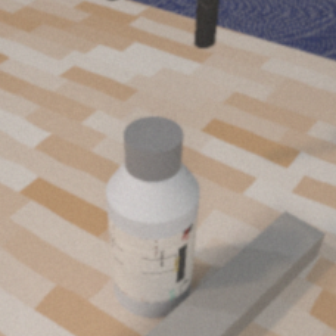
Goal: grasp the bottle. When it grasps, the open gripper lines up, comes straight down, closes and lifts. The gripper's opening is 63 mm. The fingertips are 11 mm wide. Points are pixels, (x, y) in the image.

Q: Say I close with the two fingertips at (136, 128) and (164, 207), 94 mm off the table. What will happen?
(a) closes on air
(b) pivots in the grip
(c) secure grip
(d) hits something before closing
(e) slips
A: c
